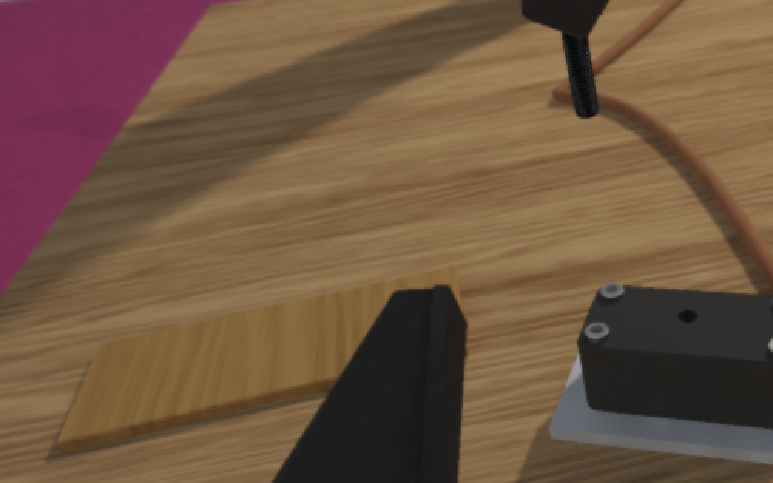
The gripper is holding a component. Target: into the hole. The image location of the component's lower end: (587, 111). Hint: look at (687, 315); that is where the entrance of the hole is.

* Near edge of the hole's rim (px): (688, 322)
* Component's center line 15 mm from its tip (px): (577, 52)
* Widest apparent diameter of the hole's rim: 20 px
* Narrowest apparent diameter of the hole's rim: 13 px
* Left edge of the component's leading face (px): (575, 112)
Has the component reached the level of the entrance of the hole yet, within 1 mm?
No
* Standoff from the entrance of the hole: 75.4 mm
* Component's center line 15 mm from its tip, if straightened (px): (577, 40)
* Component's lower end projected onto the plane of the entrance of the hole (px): (622, 378)
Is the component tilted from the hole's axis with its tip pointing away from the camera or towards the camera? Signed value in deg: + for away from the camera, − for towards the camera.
+17
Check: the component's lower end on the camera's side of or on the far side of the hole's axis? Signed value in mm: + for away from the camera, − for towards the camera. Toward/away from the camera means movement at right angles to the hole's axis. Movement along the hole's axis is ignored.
-22.6
